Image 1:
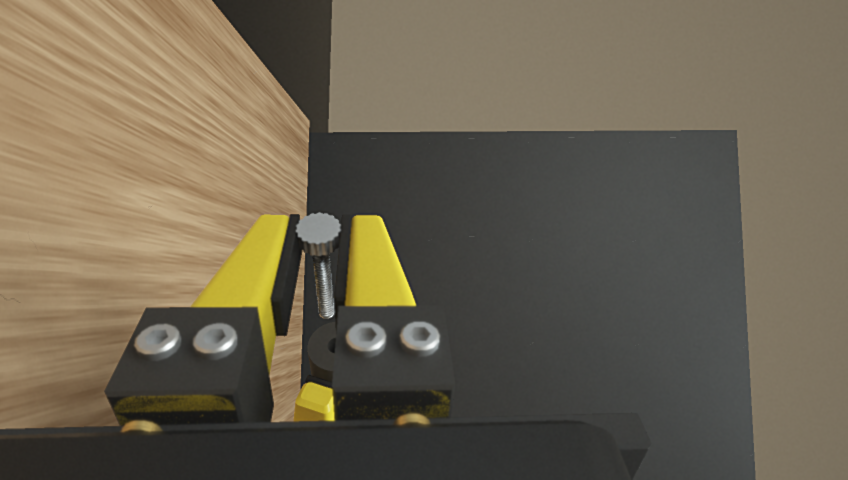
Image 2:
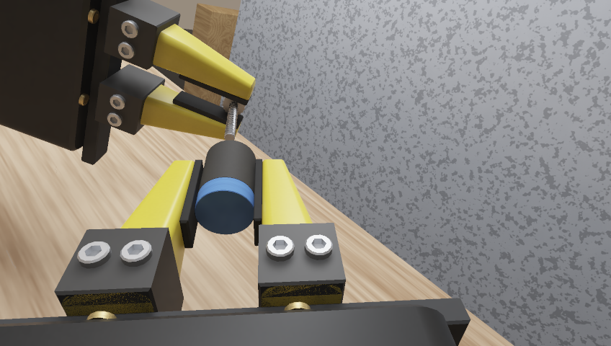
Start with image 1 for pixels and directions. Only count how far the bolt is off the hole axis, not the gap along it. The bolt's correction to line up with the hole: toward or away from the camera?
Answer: Away
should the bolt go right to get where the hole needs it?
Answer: yes
